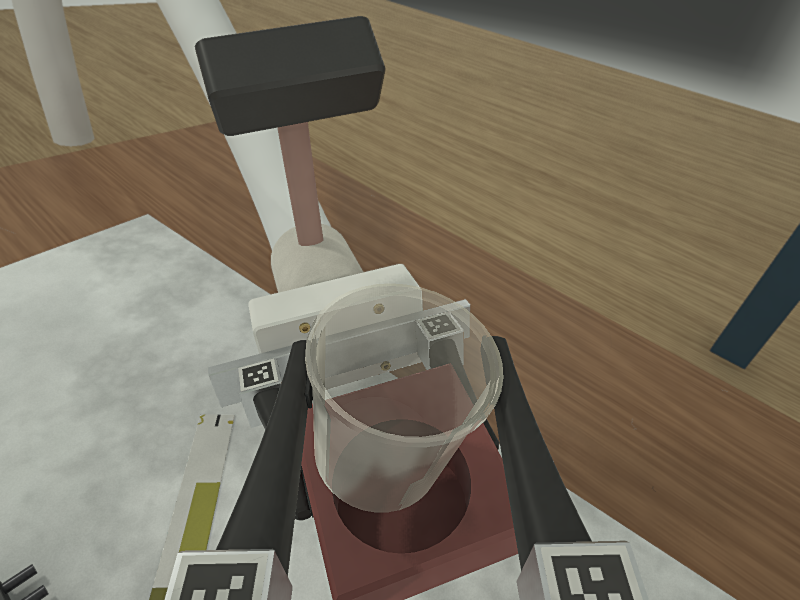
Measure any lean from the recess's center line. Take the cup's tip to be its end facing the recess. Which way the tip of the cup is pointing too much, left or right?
It points too much to the left.
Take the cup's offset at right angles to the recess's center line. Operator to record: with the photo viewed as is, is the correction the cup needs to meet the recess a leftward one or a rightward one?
Rightward
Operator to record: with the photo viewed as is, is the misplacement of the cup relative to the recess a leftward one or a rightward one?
Leftward
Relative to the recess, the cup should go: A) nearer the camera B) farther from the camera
A
